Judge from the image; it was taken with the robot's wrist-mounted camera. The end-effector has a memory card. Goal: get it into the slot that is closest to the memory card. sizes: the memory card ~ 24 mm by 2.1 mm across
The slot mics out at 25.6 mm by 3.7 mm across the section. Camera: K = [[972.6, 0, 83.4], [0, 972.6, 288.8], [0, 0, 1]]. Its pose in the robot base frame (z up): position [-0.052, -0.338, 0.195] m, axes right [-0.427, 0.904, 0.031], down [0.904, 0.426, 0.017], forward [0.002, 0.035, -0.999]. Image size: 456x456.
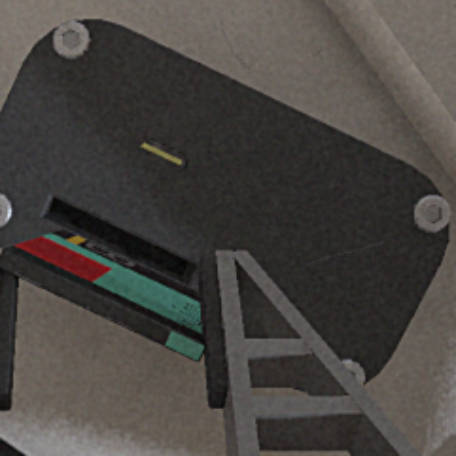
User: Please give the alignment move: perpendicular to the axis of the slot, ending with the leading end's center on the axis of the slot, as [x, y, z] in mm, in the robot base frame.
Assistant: [-1.4, -3.1, 0.2]

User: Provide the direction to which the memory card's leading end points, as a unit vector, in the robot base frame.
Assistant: [-0.19, 0.15, -0.97]

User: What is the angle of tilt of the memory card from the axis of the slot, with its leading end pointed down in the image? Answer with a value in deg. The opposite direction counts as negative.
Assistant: 0

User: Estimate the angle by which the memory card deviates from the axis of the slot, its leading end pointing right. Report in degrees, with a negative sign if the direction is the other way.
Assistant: 9

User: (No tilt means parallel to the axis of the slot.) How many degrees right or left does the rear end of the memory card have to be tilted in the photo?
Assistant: 9° right.

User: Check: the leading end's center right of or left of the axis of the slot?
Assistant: right

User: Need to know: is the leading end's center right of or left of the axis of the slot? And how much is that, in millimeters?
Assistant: right, 2.3 mm

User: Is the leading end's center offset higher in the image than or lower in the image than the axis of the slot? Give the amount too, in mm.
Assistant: lower, 2.6 mm

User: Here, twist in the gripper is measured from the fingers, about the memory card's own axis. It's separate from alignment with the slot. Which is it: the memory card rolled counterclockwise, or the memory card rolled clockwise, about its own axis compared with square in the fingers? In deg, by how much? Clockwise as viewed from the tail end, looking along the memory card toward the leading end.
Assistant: clockwise, 25 degrees

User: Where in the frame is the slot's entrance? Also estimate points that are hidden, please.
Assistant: [120, 241]

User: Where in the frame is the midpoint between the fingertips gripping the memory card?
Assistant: [107, 264]

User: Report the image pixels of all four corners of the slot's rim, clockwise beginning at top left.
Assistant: [52, 196], [198, 265], [187, 286], [42, 217]

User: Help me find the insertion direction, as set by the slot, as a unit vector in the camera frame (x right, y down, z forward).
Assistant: [0.02, -0.13, 0.99]

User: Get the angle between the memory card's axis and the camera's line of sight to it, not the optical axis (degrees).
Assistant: 10 degrees

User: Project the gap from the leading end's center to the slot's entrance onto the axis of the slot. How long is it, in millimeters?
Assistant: Can't tell exactly from nearly end-on: roughly 10 to 26 mm. A look from the side would settle it.

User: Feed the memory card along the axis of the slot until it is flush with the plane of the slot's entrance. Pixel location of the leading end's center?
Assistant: [134, 257]

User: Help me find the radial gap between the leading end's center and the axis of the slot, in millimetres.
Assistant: 3.4 mm
